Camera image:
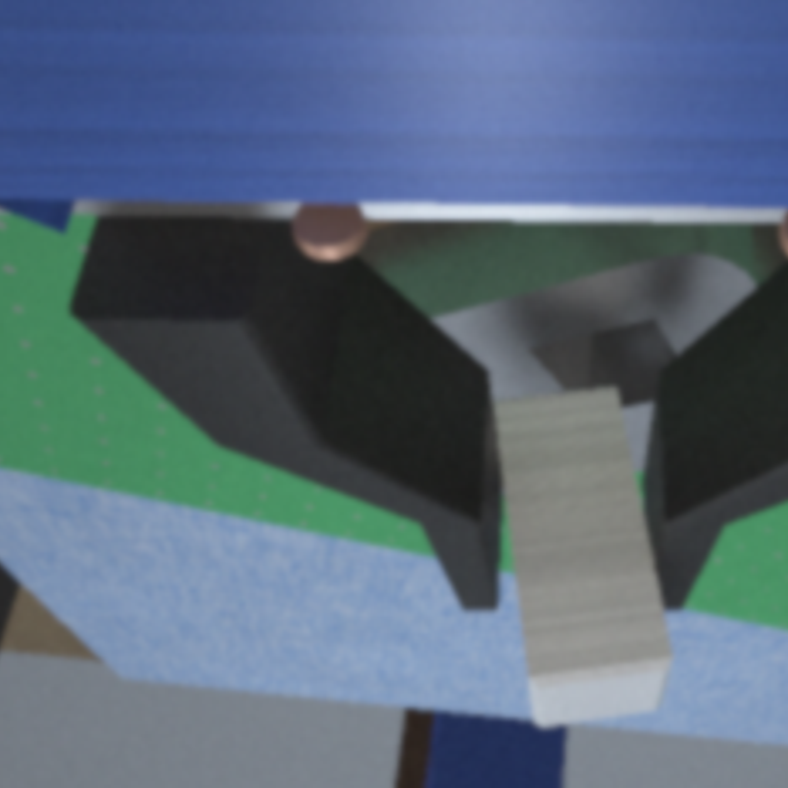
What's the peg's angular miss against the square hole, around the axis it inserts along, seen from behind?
27 degrees clockwise

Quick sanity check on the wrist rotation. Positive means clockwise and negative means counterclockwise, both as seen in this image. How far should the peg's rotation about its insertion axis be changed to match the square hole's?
-27°

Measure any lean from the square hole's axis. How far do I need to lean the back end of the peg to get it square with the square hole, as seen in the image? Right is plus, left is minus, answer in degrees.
-12°

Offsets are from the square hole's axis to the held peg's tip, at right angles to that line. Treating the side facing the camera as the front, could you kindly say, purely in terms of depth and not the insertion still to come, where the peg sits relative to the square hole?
Behind it

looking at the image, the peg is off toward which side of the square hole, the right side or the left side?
the left side

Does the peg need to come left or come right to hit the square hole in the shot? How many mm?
Right, 9.1 mm

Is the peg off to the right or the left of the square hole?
It's off to the left.

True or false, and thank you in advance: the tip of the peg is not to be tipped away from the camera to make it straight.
True

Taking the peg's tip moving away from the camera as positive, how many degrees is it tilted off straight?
6°
